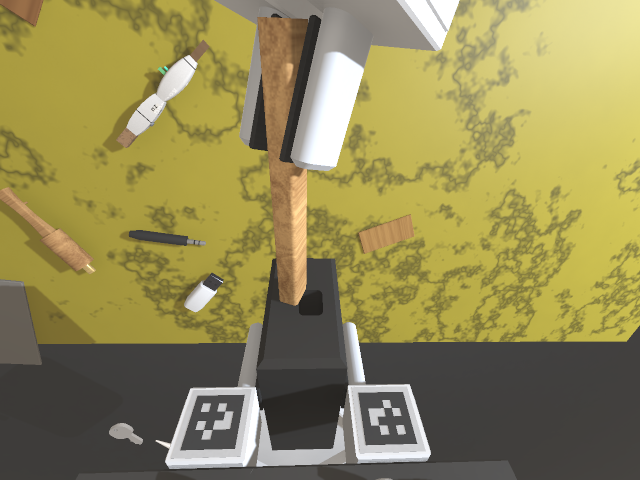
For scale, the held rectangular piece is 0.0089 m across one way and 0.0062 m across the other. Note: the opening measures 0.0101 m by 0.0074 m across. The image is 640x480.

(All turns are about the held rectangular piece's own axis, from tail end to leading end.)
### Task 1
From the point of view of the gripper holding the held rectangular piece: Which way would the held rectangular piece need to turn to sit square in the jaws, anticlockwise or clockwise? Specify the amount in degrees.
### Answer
23 deg clockwise

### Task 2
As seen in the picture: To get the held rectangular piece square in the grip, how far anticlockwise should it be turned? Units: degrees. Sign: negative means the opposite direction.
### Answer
-23
